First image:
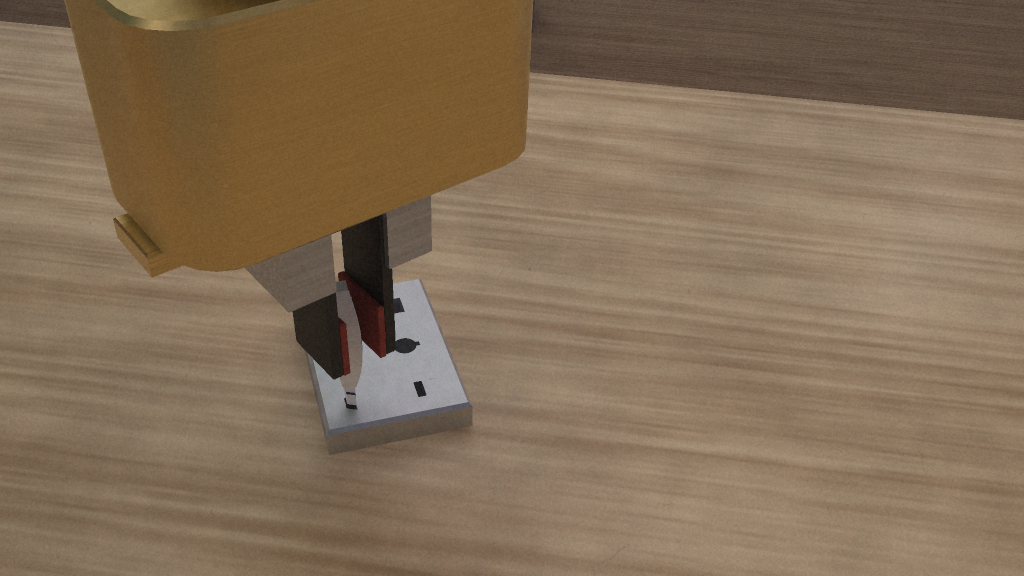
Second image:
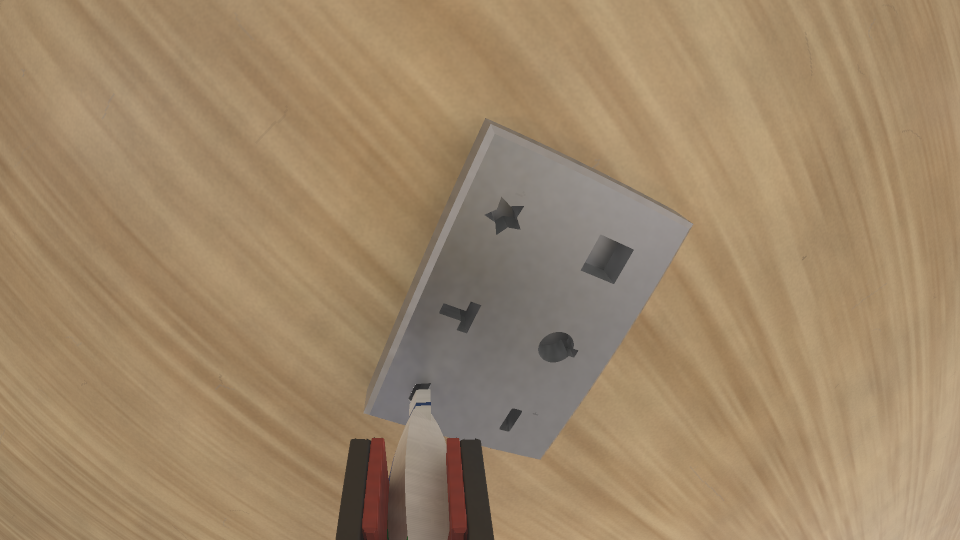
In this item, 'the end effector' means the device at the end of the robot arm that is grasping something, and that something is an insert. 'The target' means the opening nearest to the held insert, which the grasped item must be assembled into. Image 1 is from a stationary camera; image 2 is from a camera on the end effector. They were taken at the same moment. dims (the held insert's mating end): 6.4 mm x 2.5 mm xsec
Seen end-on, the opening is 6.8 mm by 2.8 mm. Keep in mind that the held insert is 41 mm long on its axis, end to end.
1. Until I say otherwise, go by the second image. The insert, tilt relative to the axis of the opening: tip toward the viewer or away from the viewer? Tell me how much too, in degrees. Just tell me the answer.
0°
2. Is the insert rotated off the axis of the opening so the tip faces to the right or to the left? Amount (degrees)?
0°
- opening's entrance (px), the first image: [350, 402]
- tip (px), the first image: [350, 398]
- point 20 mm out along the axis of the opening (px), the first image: [345, 350]
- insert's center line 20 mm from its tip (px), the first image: [345, 346]
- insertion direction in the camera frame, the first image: [-0.04, 0.79, 0.62]
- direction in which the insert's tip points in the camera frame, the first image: [-0.04, 0.79, 0.61]
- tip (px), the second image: [418, 398]
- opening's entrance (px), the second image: [418, 394]
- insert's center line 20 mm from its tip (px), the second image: [418, 474]
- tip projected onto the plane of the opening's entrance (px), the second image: [418, 394]
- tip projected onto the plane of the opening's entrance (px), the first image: [350, 402]
